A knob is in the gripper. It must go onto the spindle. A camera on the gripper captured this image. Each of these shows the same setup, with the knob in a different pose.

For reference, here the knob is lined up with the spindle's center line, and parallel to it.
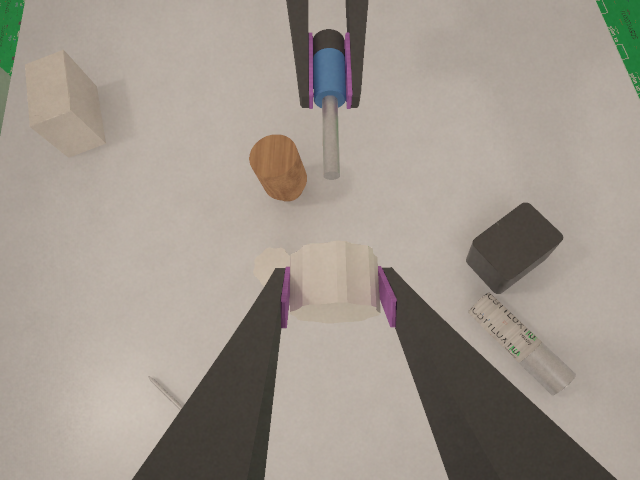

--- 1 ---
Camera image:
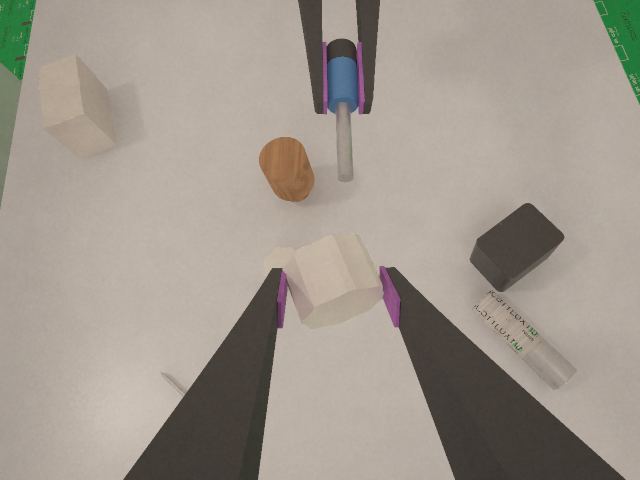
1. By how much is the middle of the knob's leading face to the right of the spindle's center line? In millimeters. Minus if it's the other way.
-8

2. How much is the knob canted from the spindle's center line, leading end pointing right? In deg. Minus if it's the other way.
-20

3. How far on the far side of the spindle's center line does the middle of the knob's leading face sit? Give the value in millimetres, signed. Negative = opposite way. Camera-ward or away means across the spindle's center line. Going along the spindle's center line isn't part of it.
-8

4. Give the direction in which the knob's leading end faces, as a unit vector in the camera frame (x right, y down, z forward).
[-0.34, -0.83, 0.43]

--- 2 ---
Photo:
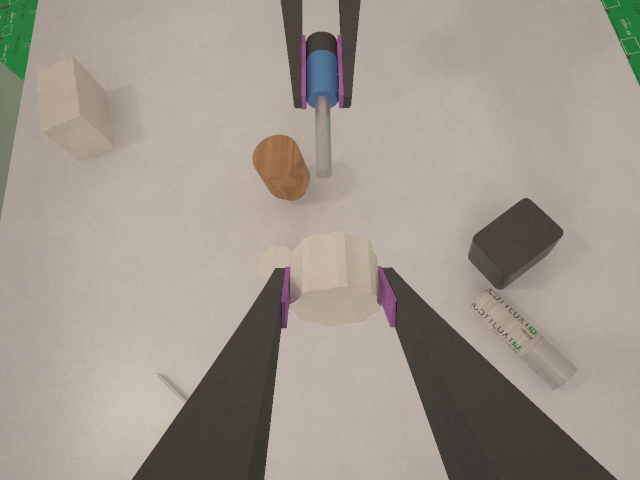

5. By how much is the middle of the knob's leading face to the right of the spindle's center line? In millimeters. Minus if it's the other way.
3

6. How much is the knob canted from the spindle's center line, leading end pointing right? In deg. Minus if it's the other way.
-1

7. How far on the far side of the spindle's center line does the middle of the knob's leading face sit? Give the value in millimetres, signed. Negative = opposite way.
-3

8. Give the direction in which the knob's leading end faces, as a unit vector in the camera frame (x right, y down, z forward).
[-0.02, -0.84, 0.54]

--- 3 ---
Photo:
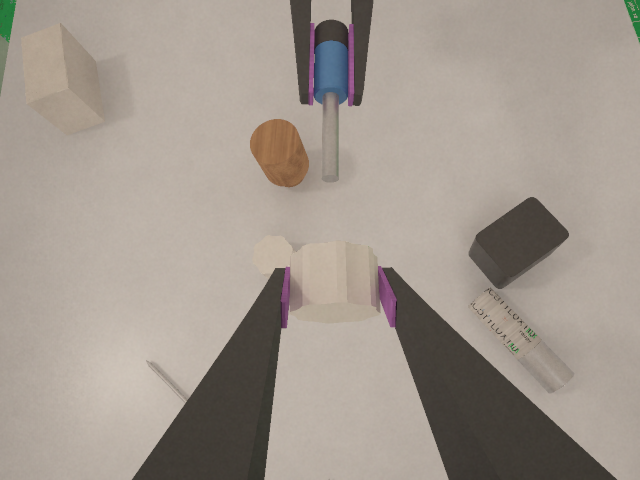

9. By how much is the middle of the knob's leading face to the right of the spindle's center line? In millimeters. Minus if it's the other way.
1

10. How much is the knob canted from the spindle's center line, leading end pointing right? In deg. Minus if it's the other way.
-2

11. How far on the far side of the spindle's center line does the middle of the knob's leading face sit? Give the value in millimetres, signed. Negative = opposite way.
4

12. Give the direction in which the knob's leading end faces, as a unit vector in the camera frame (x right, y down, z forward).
[-0.01, -0.93, 0.37]

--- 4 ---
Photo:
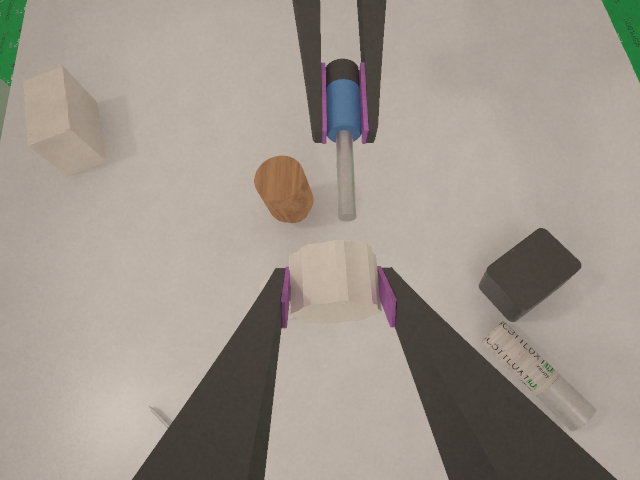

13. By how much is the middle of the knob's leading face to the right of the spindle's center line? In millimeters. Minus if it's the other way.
-5

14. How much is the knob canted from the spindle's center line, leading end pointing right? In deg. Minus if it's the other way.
-2

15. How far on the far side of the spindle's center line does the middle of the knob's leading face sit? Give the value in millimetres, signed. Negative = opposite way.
4

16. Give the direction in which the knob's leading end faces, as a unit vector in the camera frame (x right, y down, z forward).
[-0.06, -0.92, 0.38]

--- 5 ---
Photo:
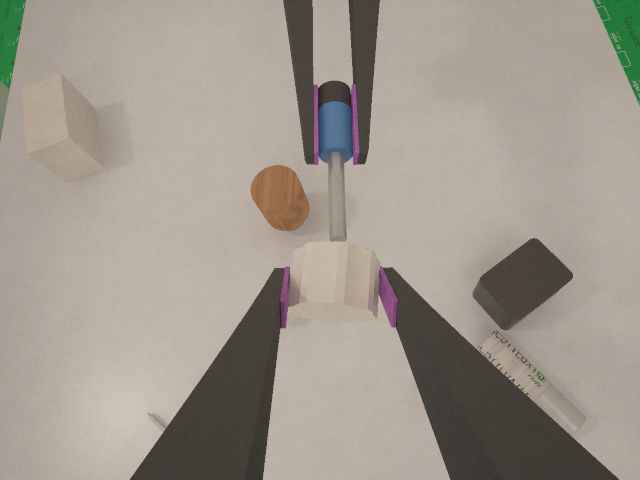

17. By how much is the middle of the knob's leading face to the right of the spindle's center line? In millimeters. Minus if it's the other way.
-1

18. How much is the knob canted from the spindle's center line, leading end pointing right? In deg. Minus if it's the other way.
6

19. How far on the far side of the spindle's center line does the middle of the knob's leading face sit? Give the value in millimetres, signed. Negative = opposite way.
-2

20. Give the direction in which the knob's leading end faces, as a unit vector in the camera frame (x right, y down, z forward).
[0.10, -0.93, 0.36]

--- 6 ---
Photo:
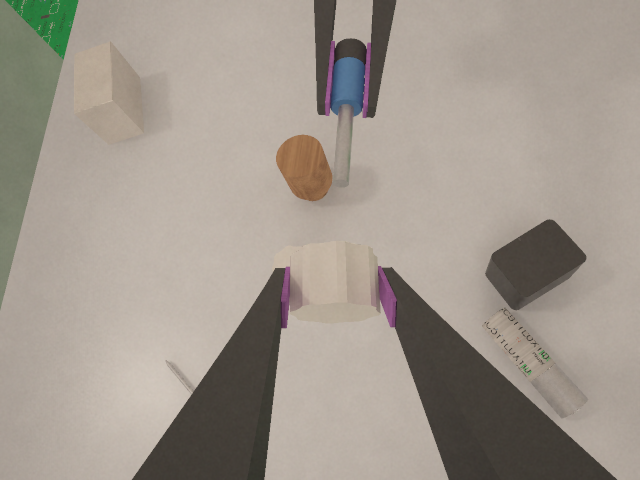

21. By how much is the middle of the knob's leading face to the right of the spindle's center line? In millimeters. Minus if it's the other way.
0

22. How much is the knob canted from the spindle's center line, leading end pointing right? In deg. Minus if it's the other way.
-5

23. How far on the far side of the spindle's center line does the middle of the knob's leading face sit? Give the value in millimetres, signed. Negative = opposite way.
-4

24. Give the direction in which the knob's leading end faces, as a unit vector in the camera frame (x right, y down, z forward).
[-0.01, -0.93, 0.37]

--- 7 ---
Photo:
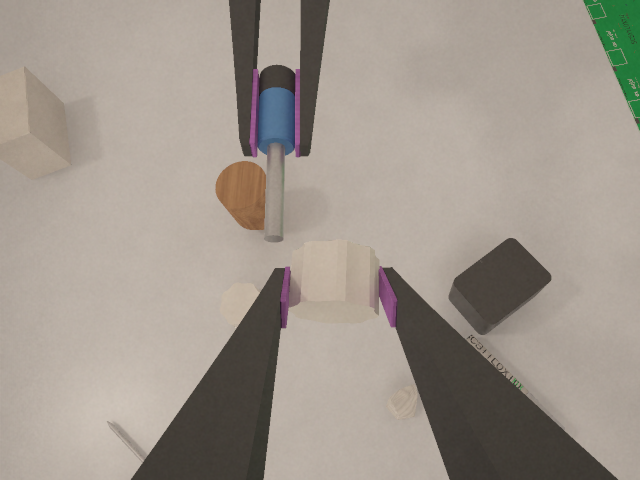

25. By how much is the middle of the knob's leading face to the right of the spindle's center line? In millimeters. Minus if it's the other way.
19

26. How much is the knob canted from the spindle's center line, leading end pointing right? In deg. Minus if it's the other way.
4

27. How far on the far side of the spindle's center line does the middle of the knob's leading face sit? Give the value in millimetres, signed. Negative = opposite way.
12

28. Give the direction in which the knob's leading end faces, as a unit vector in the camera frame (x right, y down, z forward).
[0.06, -0.92, 0.40]
